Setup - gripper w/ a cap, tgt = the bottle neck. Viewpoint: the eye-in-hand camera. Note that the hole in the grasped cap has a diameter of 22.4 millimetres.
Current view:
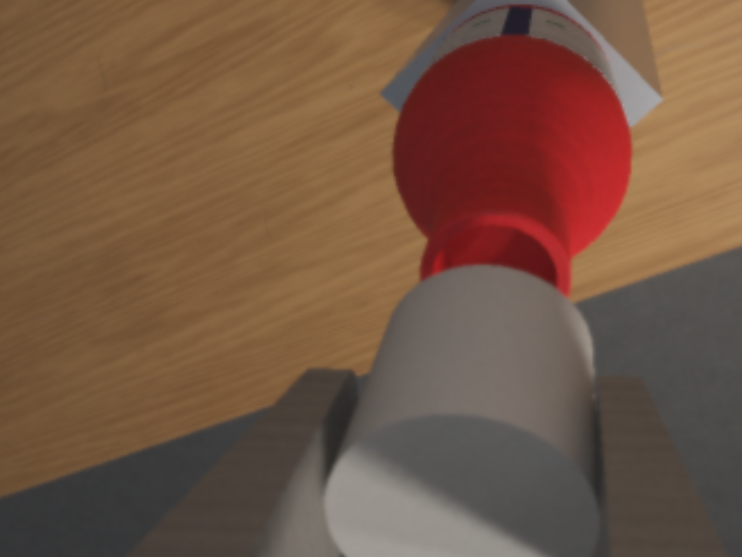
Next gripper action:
Swing the cap's back end 4 deg closer to the camera, pivoting on its leading end. Shift the cap 0.8 mm closer to the camera. Then slide it straight on.
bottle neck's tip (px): [495, 280]
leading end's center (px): [488, 350]
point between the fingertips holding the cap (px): [476, 419]
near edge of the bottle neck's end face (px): [504, 215]
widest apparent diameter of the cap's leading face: 207 px
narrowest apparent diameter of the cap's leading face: 163 px
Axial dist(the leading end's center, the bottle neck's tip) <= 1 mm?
no
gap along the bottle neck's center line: 12.0 mm
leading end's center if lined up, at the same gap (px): [486, 344]
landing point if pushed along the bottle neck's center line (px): [497, 285]
